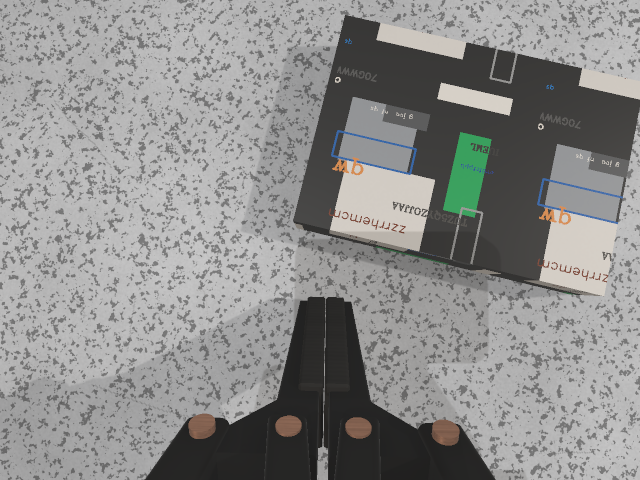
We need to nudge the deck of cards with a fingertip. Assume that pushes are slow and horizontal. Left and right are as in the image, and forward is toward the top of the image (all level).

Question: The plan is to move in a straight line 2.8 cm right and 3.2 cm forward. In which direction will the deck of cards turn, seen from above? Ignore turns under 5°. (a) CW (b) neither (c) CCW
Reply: b

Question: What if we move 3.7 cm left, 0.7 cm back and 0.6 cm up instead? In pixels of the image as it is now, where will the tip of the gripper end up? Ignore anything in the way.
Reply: (191, 347)

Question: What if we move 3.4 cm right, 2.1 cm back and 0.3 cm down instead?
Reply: (442, 392)
